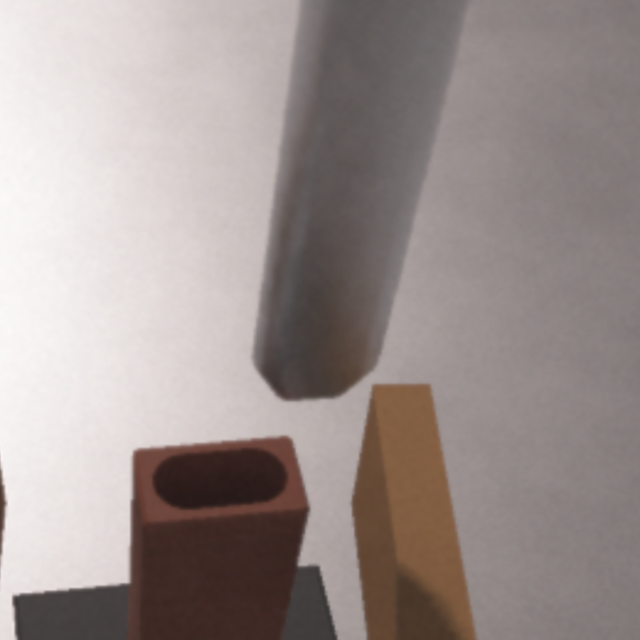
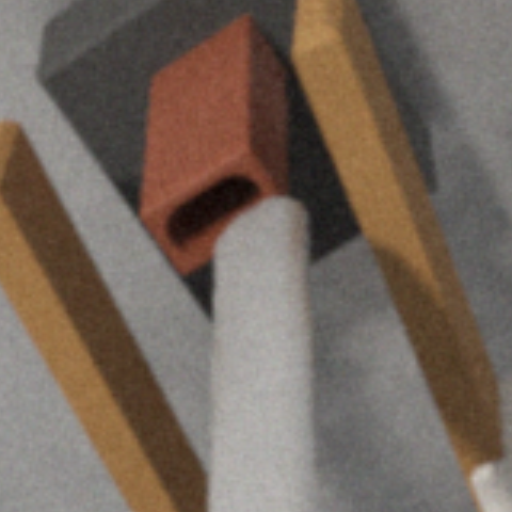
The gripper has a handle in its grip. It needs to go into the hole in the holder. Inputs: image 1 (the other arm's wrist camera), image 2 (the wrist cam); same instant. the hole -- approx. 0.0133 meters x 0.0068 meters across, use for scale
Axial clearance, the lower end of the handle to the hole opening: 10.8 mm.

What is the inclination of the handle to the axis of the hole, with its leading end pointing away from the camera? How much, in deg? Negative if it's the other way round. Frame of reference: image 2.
0
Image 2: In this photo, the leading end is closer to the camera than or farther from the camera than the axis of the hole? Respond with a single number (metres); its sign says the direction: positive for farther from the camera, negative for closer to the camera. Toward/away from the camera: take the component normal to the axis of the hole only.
-0.0054
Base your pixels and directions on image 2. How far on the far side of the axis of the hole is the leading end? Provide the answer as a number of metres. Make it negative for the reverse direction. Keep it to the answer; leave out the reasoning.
-0.0054
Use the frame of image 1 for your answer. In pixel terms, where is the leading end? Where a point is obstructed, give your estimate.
(309, 387)
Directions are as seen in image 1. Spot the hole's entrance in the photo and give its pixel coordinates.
(220, 478)
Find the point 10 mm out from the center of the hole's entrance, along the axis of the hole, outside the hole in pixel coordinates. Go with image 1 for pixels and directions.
(228, 411)
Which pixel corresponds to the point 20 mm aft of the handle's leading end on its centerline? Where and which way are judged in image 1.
(342, 218)
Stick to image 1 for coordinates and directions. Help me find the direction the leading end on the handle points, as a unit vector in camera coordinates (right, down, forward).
[-0.04, 0.59, 0.81]
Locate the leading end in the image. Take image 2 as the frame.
(261, 217)
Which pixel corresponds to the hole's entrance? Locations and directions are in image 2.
(214, 214)
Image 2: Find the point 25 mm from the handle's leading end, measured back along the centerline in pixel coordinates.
(262, 333)
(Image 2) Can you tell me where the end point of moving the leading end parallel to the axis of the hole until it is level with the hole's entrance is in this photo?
(261, 172)
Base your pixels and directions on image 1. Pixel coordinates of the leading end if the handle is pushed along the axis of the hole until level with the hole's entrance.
(295, 460)
